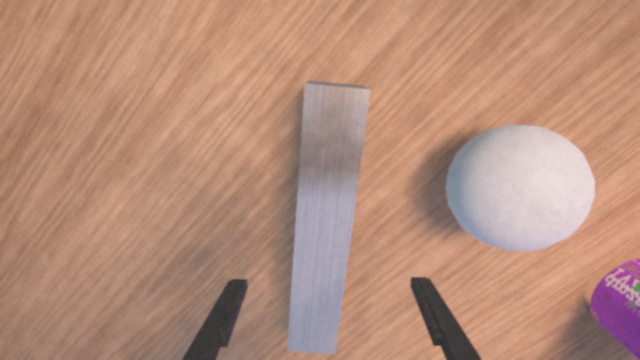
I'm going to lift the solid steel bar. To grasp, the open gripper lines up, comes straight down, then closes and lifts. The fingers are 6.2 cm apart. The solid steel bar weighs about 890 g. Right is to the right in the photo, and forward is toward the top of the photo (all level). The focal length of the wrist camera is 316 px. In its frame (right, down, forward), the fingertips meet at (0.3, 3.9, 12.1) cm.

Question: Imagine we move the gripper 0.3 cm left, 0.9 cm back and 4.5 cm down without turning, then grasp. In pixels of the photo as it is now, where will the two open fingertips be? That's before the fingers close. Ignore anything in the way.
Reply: (263, 242) and (381, 240)

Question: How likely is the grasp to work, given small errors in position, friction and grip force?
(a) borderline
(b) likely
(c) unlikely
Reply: b
